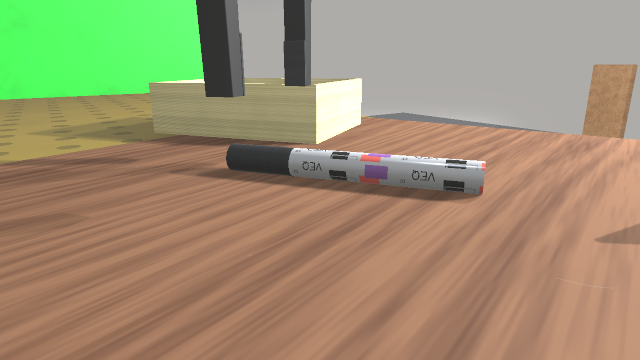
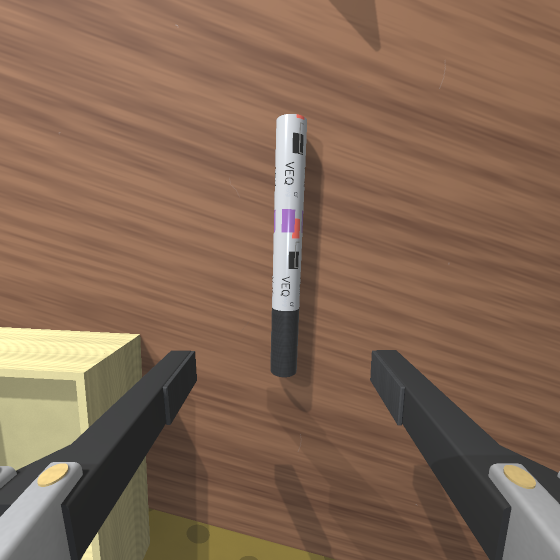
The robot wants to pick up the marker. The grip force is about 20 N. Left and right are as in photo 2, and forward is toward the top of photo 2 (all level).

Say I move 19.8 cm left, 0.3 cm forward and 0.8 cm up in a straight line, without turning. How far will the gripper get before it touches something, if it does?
All the way
